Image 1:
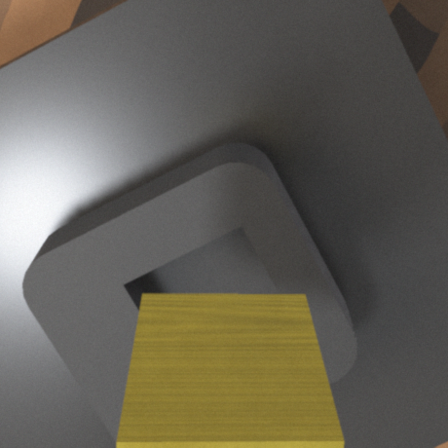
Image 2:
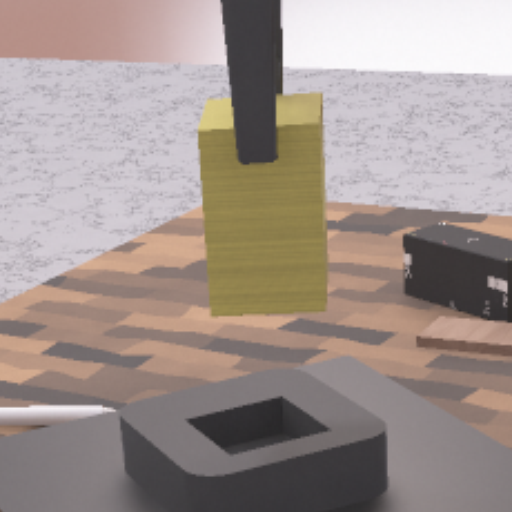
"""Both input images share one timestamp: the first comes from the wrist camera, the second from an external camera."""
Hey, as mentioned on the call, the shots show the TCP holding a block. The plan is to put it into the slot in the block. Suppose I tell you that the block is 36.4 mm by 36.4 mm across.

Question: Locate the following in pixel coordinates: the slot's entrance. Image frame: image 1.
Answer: [213, 310]
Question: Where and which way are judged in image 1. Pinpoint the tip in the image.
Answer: [222, 367]
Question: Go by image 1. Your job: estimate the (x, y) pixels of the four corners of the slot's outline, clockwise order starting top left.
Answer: [122, 284], [241, 226], [302, 335], [187, 390]
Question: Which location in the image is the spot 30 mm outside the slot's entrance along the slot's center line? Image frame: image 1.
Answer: [209, 361]
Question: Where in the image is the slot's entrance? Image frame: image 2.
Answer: [256, 424]
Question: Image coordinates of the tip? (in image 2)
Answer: [270, 294]
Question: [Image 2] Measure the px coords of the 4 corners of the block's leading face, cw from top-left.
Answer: [219, 277], [328, 272], [326, 311], [210, 317]
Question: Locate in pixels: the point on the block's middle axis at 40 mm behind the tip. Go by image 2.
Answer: [264, 172]
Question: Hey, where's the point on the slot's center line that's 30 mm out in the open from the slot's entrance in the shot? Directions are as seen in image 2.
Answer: [251, 340]
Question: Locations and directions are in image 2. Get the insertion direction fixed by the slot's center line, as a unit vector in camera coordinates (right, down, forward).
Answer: [0.10, 0.88, 0.46]
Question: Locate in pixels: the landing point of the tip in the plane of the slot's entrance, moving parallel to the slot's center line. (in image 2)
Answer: [278, 427]
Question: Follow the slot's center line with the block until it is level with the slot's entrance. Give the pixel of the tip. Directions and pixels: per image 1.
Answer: [226, 286]
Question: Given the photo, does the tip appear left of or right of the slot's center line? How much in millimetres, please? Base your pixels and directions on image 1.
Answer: right, 3 mm
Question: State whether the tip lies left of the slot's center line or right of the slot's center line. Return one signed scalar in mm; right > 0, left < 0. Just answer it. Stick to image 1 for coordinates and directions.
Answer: 3
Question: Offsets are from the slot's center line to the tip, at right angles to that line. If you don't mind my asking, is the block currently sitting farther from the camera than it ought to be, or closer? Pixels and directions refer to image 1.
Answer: closer
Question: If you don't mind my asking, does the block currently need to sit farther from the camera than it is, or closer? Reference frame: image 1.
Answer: farther
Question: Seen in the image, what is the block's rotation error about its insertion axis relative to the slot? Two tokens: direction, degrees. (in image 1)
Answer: clockwise 29
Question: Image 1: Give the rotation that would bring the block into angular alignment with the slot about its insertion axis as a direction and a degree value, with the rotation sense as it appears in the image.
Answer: anticlockwise 29 deg
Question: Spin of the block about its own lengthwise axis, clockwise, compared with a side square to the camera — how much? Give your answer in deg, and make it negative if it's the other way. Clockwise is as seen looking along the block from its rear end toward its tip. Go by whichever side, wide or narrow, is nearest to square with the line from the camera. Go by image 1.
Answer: 3
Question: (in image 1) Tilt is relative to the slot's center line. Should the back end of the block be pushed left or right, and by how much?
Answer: Left, 2°
